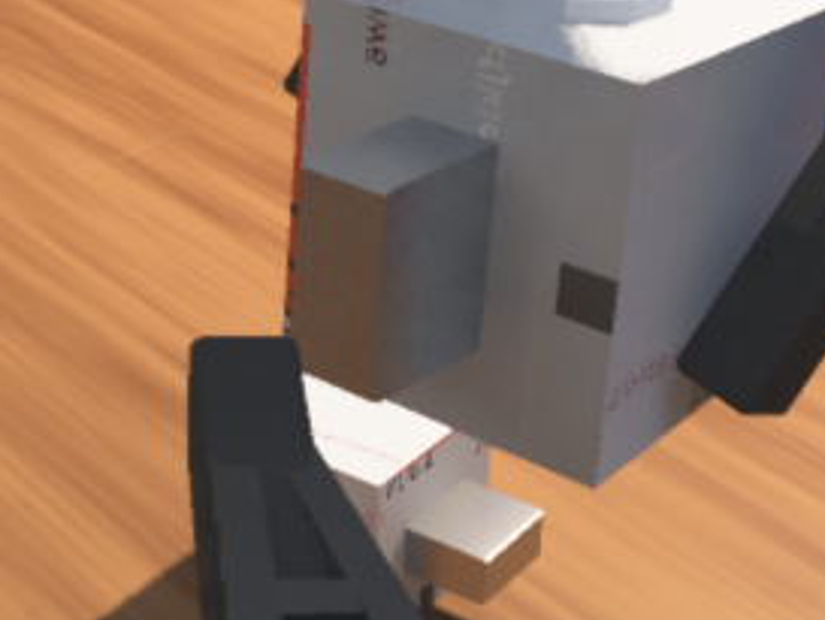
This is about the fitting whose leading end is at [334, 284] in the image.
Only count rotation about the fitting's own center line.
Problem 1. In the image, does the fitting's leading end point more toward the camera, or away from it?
Toward
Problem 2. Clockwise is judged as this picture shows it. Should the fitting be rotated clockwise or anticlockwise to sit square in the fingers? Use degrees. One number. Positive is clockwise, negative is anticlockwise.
17
